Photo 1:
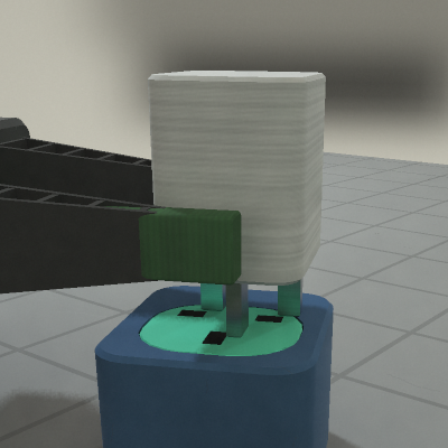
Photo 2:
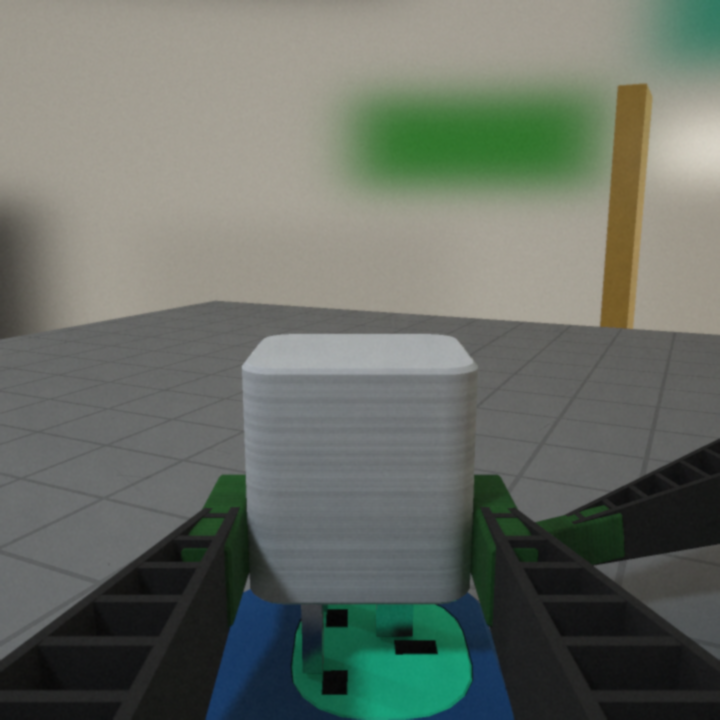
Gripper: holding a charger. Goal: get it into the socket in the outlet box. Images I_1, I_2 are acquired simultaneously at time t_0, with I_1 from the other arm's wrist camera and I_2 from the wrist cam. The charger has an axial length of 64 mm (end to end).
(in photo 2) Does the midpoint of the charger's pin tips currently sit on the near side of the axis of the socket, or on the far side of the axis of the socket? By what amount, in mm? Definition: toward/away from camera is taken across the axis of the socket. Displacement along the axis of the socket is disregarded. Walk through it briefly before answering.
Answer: Photo 2: tip at [360, 633], socket at [380, 647]
Photo 1: tip at [244, 323], socket at [222, 327]
Let g be the gap along the axis, d the offset away from photo 2's camera, and s the offset to the right in photo 2
s ≈ -4.5 mm
In photo 2 it looks 2.8 mm out along the axis: 0.82 g + 0.57 d + 0.01 s = 2.8
In photo 1 it looks 5.9 mm across the axis (right is positive): 0.96 d - 0.27 s = 5.9
Solving: g = 0.1 mm, d = 4.9 mm
Answer: 4.9 mm to the far side

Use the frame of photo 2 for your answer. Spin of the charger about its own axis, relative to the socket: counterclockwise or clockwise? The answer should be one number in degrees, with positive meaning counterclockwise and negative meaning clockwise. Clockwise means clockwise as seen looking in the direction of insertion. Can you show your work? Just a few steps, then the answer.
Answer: Across its tip, its midline runs from [307, 633] to [412, 633]
Matched to the socket, that would run from [307, 633] to [412, 632]
So it's rolled about 1° clockwise
Answer: -1
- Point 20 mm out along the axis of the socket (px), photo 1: [221, 254]
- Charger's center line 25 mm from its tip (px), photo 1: [243, 232]
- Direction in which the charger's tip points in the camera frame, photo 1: [-0.01, 0.93, 0.36]
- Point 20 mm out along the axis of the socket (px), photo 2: [381, 561]
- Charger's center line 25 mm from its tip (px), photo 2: [360, 527]
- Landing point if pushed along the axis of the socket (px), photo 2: [360, 633]
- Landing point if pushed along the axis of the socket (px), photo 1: [244, 323]
